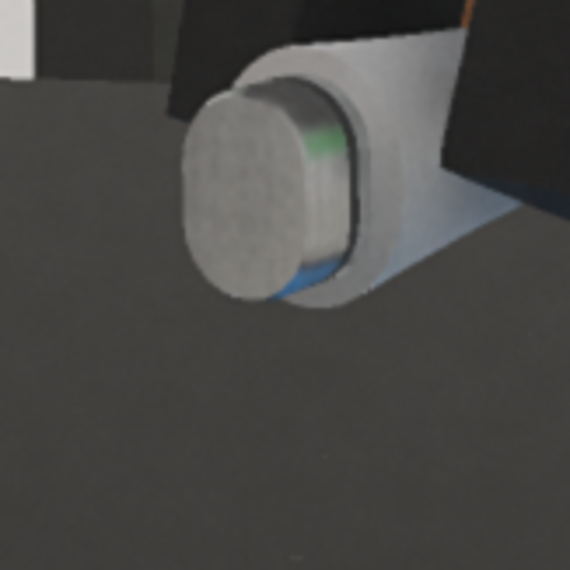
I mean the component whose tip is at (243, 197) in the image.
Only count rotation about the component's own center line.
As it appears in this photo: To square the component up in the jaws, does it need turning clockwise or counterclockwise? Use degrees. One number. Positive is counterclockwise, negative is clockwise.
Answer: -4
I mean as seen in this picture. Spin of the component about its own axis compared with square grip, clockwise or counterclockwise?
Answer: counterclockwise
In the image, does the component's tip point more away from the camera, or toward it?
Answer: toward
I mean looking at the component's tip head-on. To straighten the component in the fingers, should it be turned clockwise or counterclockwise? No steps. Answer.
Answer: clockwise
